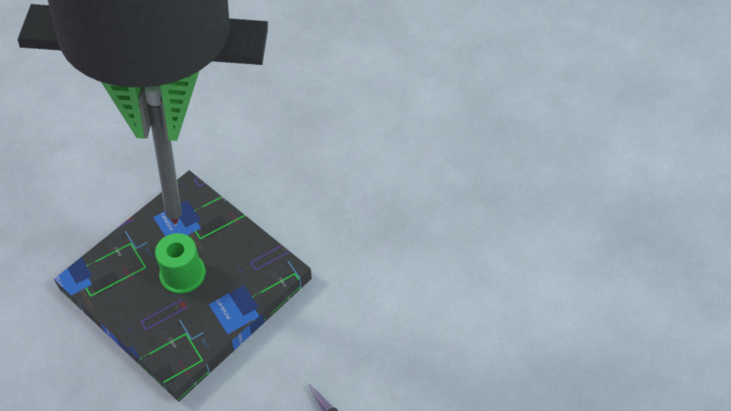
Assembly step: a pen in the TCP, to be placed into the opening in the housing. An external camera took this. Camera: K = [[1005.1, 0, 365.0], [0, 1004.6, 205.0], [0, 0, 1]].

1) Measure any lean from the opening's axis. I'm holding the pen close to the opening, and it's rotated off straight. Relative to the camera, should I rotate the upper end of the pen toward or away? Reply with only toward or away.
toward
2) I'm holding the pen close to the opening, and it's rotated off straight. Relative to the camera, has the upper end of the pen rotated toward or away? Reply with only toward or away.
away
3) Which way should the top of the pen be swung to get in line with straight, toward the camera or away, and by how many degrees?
Toward the camera, 3°
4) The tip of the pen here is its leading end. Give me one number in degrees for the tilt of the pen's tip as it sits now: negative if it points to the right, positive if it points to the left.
+5°
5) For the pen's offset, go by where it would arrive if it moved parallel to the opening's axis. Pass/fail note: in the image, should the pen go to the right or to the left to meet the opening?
To the left
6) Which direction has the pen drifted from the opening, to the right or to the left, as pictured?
It has drifted to the right.
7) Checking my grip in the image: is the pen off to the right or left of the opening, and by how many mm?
Right, 4.1 mm
